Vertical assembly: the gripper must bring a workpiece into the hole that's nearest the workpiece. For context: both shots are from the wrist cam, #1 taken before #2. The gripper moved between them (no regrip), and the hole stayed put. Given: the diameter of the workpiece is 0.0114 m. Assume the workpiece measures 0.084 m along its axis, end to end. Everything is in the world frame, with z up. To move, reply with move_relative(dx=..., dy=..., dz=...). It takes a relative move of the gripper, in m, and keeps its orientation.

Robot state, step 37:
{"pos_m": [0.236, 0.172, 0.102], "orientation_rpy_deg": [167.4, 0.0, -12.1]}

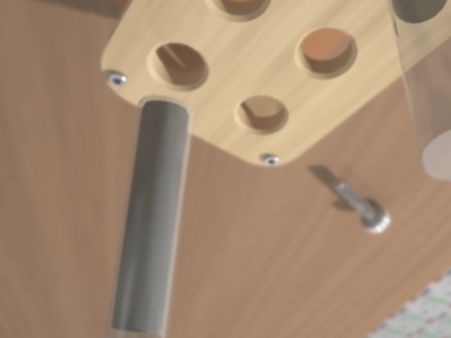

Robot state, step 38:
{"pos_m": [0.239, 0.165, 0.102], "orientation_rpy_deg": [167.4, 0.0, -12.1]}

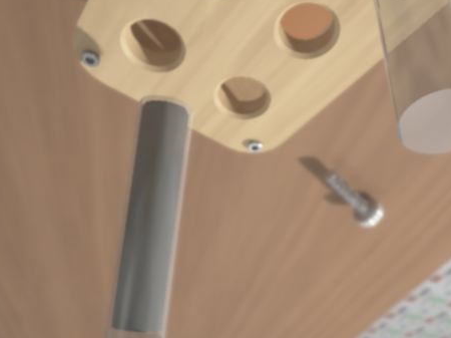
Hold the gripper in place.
move_relative(dx=0.000, dy=0.000, dz=0.000)

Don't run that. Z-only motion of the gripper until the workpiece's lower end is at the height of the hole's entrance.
move_relative(dx=0.000, dy=0.000, dz=-0.014)
